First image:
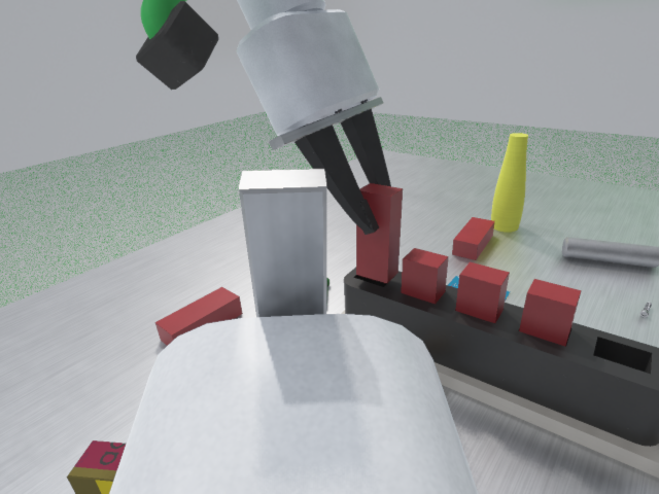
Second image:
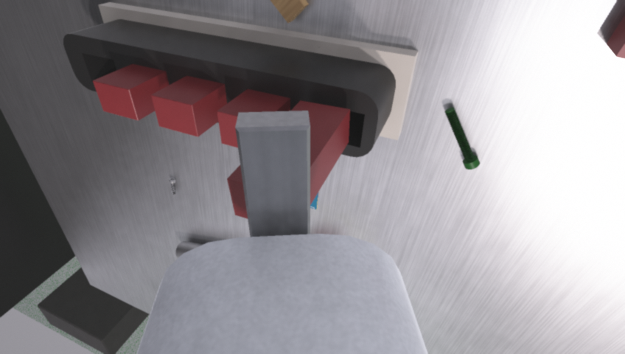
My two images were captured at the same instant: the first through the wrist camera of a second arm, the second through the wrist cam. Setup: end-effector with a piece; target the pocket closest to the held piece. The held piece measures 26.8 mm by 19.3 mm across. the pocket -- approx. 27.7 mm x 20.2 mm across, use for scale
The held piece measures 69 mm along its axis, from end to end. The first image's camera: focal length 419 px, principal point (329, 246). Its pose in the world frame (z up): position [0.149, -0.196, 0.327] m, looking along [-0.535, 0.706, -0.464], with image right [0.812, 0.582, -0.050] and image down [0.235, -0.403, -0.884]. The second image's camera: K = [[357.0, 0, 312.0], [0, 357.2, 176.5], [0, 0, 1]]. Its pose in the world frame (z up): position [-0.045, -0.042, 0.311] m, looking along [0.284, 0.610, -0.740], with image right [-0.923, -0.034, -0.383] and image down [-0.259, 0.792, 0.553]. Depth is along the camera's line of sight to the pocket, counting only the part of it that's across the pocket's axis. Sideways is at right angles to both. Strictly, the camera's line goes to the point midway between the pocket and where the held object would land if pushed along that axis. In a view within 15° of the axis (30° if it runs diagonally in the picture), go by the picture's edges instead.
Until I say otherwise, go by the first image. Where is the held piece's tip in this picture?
(377, 273)
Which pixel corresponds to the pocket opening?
(374, 276)
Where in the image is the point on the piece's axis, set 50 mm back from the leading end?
(379, 213)
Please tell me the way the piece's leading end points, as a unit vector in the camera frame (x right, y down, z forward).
[0.02, 0.90, 0.43]
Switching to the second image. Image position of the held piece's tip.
(324, 121)
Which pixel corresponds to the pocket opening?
(337, 125)
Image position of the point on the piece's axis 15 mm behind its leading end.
(313, 135)
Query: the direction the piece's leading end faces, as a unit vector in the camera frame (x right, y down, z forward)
[0.39, -0.59, 0.71]
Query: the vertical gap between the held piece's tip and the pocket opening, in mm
6.6 mm
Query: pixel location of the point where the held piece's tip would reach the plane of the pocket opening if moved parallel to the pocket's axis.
(329, 115)
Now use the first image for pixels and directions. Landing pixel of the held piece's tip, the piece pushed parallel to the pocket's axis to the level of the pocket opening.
(377, 280)
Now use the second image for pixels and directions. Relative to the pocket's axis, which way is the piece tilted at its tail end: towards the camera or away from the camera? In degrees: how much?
Away, 2 degrees
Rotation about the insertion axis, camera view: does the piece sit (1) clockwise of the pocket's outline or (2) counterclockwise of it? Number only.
2
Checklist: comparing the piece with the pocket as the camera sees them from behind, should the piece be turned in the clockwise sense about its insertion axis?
Yes
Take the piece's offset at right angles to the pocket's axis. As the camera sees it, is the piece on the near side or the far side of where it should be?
the near side
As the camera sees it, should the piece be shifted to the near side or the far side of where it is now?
the far side
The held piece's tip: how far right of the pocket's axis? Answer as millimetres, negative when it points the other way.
-6.9
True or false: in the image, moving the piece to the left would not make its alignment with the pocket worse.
False
